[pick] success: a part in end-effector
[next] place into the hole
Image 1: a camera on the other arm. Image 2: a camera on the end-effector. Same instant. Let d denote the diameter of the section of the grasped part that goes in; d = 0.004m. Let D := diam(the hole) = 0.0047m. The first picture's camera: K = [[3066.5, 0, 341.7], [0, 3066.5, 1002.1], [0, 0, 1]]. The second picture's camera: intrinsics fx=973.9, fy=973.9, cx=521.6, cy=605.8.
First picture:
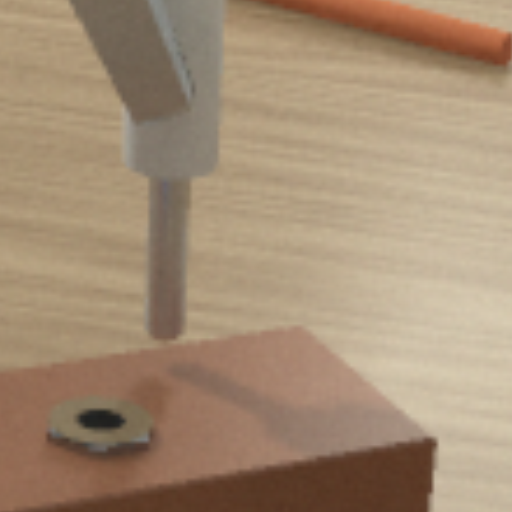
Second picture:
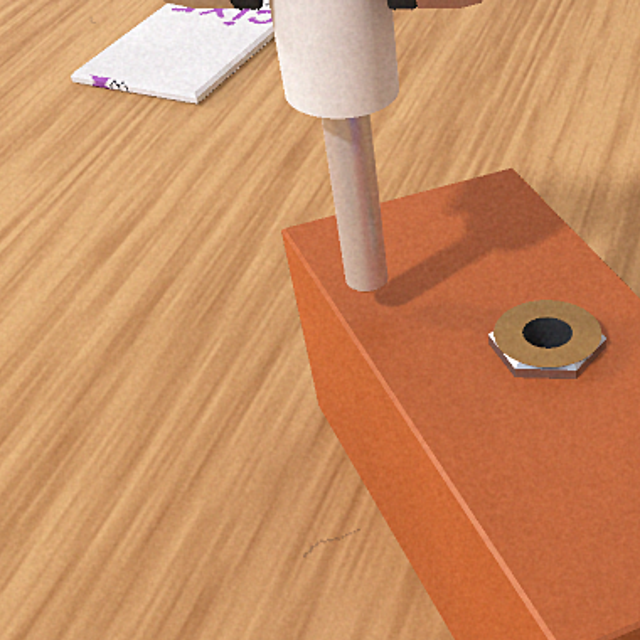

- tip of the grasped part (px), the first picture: [164, 335]
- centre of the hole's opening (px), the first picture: [100, 420]
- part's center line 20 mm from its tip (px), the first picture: [171, 141]
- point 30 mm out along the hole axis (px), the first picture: [111, 113]
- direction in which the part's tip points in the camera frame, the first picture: [-0.07, 0.79, 0.60]
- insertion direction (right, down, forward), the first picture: [-0.08, 0.80, 0.59]
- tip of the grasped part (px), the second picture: [367, 283]
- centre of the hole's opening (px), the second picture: [547, 332]
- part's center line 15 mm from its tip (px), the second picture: [347, 127]
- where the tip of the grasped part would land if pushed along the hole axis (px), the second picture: [369, 296]
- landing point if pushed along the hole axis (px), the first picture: [163, 347]
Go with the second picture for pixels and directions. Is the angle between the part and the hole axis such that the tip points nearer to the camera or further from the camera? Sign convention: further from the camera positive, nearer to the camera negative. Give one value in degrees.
0.7
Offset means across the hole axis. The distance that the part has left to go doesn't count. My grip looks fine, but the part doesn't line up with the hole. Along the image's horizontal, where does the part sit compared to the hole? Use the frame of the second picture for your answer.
To the left of it.
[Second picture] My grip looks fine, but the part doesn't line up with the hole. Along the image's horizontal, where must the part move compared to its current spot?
To the right of it.
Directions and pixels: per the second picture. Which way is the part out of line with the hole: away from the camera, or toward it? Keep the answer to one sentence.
It is out of line away from the camera.
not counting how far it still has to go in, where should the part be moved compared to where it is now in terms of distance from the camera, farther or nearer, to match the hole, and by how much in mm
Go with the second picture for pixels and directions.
nearer, 7 mm
